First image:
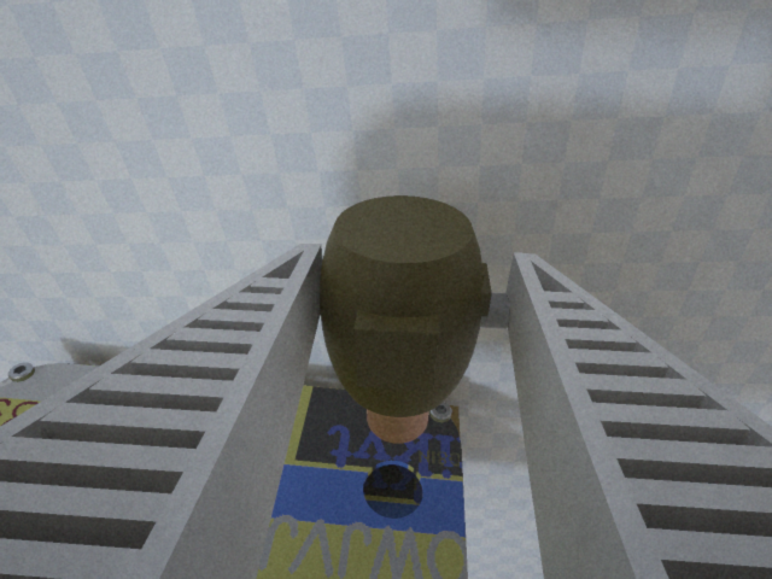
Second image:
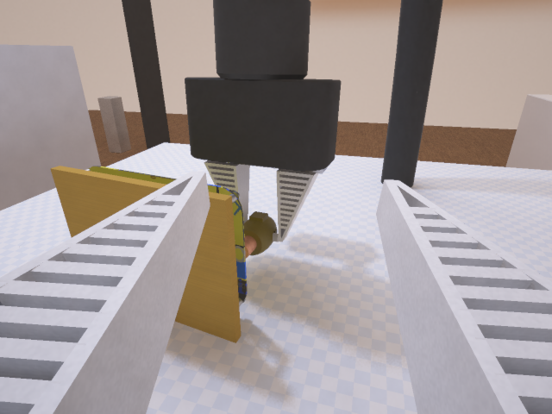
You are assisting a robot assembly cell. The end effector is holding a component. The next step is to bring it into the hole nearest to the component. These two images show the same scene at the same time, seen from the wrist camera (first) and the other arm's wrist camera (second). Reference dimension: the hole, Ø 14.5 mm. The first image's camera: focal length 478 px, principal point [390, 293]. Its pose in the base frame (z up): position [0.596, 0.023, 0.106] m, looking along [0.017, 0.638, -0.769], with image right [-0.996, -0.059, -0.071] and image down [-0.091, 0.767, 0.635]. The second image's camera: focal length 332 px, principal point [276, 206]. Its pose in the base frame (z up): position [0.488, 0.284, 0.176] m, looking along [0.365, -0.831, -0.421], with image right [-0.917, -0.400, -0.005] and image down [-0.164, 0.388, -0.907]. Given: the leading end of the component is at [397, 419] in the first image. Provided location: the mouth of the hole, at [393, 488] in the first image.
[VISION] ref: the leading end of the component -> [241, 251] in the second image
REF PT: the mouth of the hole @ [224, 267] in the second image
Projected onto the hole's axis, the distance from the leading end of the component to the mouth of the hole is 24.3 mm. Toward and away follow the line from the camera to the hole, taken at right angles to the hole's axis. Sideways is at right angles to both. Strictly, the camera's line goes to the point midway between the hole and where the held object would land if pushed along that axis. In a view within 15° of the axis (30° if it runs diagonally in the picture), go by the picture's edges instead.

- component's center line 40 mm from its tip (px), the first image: [402, 257]
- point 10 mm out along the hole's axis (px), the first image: [396, 465]
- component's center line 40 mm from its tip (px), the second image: [262, 229]
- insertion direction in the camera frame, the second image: [-0.40, 0.39, -0.83]
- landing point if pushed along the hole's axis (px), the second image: [223, 269]
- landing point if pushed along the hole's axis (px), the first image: [390, 479]
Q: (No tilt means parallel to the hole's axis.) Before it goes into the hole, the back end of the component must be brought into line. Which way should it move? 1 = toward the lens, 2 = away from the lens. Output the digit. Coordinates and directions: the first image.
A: 1
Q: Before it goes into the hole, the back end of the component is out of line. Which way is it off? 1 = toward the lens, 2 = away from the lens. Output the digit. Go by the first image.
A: 2
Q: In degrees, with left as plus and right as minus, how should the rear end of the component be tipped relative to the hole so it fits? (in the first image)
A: -3°
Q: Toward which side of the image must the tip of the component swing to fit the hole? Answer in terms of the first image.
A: Left
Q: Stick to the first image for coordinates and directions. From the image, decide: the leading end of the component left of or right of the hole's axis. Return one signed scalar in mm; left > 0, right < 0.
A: 1
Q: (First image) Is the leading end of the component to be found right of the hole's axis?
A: no
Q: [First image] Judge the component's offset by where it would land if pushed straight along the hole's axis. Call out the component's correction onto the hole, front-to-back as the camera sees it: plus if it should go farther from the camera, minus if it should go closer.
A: -2 mm
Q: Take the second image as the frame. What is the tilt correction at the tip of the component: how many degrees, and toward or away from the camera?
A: 4° away from the camera
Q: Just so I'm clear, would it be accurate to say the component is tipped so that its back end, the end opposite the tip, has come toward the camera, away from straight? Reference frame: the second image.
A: No
